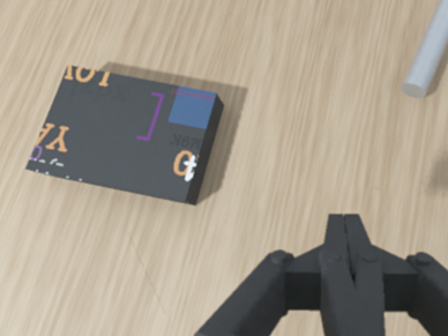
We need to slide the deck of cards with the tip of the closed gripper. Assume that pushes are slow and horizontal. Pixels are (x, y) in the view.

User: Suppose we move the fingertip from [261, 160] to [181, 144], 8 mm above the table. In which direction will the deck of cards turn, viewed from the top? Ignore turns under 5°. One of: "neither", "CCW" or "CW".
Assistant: neither

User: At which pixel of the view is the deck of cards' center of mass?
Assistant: [131, 135]

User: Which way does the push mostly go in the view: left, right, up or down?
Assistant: left
